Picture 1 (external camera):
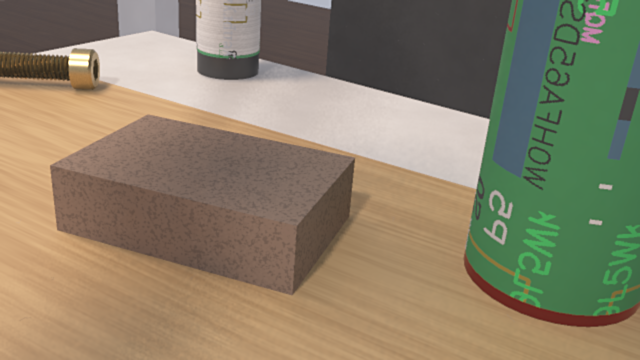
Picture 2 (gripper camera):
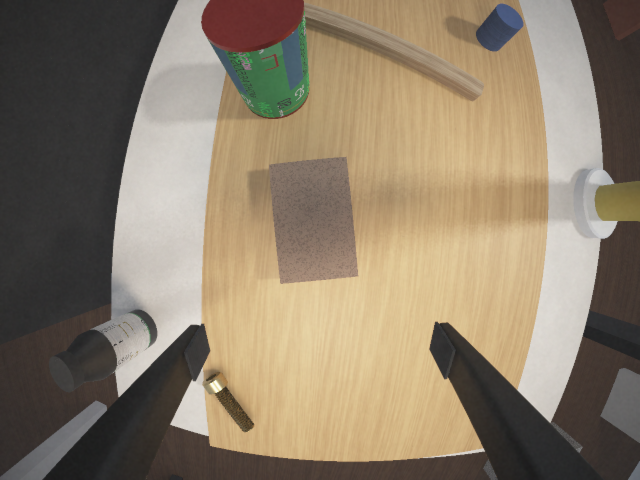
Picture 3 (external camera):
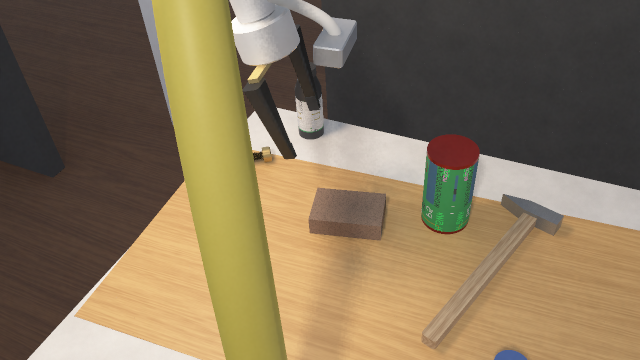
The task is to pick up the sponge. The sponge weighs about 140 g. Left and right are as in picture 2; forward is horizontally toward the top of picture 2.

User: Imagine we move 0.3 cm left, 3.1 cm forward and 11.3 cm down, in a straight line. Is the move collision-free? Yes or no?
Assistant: Yes

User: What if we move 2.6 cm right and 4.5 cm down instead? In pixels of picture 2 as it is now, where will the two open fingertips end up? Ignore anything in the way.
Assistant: [279, 312] and [445, 307]

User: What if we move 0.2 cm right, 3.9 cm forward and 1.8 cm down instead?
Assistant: [220, 246] and [426, 245]

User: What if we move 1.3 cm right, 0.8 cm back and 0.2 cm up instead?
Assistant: [236, 358] and [458, 350]

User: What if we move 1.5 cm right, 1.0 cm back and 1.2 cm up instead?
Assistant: [234, 373] and [470, 364]

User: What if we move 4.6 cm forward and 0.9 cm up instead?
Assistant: [193, 231] and [445, 229]

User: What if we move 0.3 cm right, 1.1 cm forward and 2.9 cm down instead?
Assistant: [230, 297] and [418, 295]

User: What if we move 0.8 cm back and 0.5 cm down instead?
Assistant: [212, 349] and [425, 347]
